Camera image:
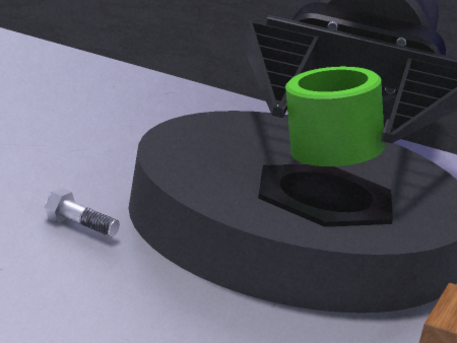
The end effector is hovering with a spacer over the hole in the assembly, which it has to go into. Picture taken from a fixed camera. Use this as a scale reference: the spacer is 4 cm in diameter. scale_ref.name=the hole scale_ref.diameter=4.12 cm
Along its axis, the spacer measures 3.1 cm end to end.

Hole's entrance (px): x=326, y=191
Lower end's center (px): x=337, y=149
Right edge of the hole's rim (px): x=373, y=201
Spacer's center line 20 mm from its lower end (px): x=334, y=104
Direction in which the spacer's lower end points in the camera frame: [0.09, 0.89, 0.45]
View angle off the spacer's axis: 70 degrees
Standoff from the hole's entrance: 17.2 mm
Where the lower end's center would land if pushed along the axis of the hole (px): x=329, y=186
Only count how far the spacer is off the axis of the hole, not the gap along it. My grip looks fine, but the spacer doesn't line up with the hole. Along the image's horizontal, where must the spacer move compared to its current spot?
To the left of it.
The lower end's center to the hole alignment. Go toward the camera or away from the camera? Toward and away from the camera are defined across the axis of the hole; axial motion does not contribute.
Toward
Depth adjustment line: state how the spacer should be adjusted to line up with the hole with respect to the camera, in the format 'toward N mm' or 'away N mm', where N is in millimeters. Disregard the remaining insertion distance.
toward 6.7 mm
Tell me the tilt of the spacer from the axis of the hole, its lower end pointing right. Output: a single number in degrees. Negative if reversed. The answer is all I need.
16
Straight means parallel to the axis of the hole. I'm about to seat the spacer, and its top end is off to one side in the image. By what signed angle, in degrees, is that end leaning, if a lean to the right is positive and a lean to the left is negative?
-16°
